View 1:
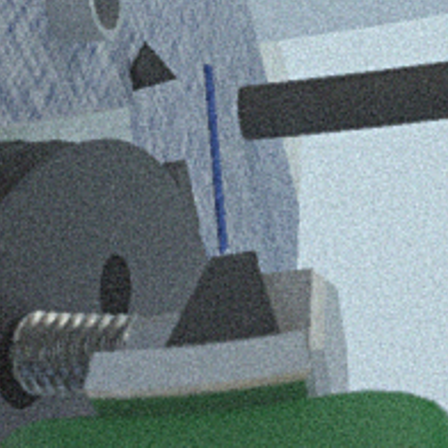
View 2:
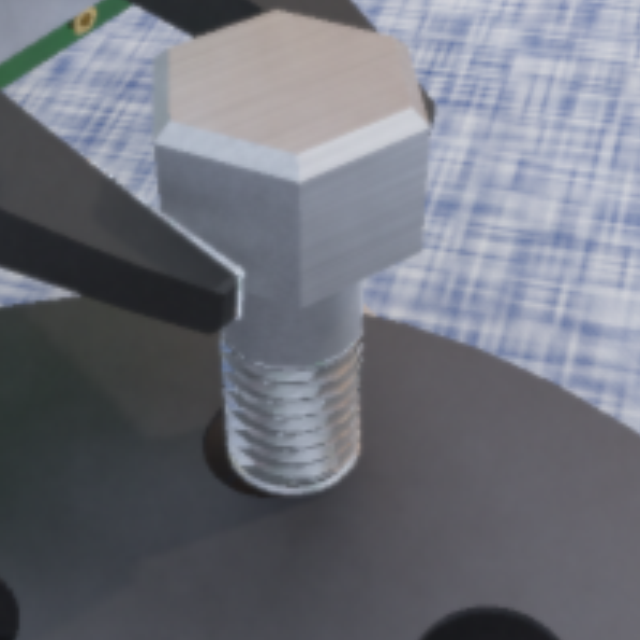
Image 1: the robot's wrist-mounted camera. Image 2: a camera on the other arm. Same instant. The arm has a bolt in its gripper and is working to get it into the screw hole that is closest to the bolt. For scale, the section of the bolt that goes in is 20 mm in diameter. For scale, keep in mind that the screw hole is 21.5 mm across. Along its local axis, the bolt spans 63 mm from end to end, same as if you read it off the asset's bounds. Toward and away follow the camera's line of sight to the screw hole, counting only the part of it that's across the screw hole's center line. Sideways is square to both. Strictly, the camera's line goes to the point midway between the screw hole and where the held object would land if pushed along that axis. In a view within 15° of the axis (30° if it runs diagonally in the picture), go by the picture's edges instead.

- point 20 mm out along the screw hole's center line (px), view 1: (111, 375)
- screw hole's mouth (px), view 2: (274, 440)
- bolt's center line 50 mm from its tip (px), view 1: (267, 357)
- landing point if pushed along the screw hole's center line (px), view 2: (293, 451)
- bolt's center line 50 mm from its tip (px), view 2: (287, 169)
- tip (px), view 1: (34, 352)
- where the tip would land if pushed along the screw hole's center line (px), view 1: (32, 352)
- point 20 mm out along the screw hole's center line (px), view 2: (264, 347)
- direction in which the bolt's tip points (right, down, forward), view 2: [0.01, 0.73, 0.68]
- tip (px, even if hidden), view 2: (293, 448)
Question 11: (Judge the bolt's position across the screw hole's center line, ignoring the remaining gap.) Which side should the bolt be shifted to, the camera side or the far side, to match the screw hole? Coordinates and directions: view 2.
The far side, 2.4 mm.
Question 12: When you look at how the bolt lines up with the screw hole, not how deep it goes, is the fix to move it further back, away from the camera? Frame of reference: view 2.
Yes
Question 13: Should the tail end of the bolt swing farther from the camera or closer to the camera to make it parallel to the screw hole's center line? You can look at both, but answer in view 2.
closer
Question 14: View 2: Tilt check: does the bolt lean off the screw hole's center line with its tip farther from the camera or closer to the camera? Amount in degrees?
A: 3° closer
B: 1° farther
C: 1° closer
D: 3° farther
A
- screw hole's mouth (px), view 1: (24, 363)
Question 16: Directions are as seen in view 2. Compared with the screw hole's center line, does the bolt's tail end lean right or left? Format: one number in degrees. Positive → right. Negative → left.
3
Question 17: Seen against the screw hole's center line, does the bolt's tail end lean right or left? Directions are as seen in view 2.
right
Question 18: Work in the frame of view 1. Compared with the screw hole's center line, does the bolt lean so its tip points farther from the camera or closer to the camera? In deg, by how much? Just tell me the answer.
farther, 3°
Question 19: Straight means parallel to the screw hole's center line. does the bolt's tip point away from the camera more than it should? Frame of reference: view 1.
yes
